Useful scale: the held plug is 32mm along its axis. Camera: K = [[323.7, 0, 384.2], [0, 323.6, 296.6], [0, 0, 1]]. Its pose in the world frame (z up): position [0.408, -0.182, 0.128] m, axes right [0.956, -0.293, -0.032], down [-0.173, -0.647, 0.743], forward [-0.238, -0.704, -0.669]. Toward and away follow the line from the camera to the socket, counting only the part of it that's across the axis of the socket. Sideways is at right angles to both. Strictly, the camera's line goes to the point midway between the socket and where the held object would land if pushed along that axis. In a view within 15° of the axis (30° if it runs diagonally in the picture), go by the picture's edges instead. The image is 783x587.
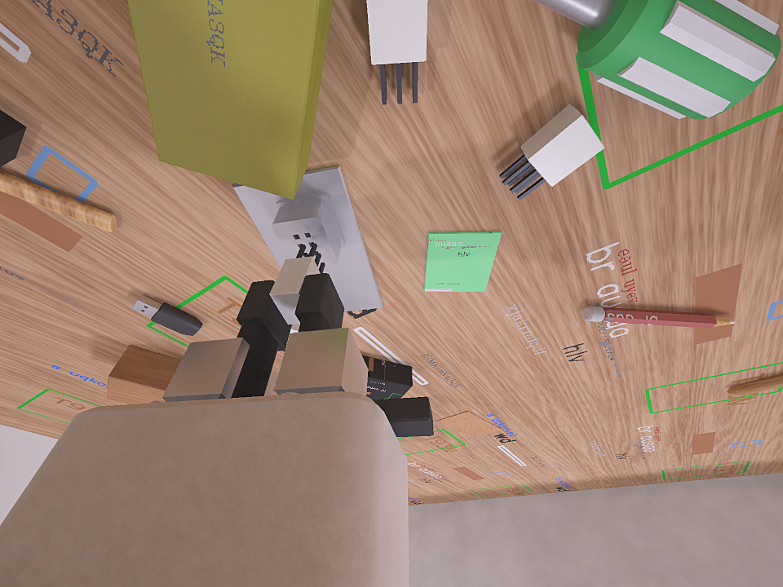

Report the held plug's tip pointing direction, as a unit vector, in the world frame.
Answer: [0.04, -0.06, -1.00]
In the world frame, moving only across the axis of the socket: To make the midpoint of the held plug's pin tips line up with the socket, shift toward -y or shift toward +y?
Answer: +y
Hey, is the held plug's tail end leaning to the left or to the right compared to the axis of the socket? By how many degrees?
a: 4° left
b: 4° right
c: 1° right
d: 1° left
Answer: a
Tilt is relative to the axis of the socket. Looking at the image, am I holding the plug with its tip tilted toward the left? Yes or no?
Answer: No
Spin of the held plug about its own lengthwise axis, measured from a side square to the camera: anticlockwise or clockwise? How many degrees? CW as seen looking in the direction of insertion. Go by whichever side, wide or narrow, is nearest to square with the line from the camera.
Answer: Anticlockwise, 36°
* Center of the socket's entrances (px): (306, 245)
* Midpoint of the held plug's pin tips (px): (313, 255)
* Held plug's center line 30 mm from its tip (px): (294, 306)
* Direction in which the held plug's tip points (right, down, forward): [0.08, -0.71, 0.70]
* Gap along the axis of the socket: 6 mm
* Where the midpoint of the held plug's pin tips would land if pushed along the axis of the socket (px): (316, 246)
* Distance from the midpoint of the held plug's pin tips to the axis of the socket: 4 mm
